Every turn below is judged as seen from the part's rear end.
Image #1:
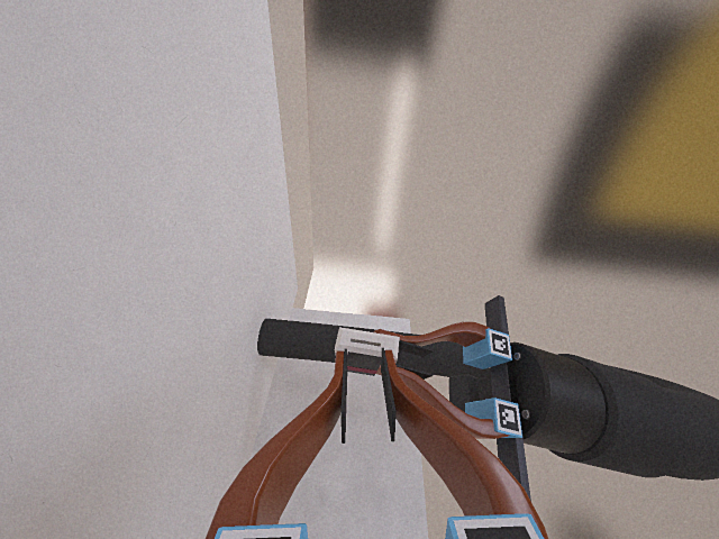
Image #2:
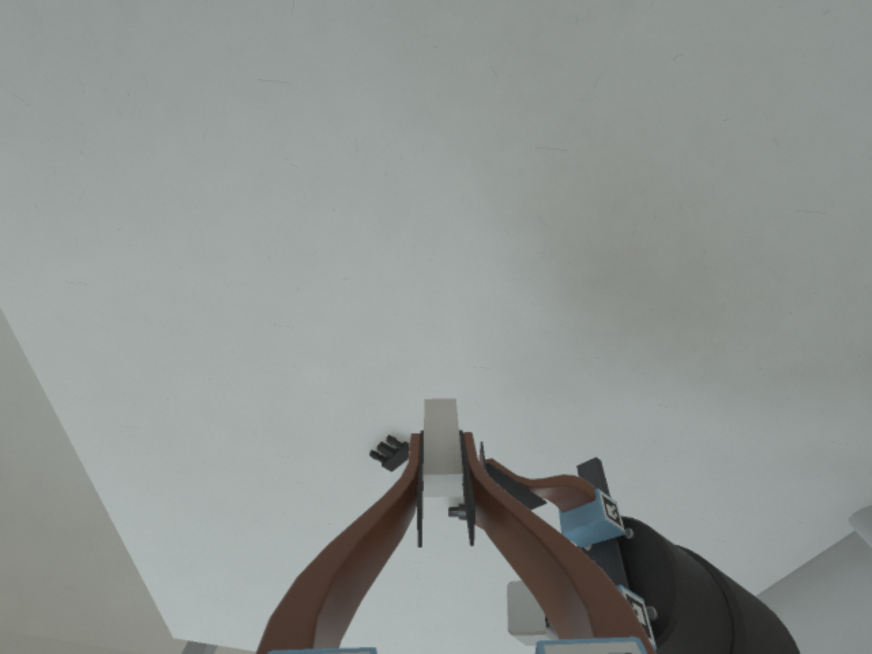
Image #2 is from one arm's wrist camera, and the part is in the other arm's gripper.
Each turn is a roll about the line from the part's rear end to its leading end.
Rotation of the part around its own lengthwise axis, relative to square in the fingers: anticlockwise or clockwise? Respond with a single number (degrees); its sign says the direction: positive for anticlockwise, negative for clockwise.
-9
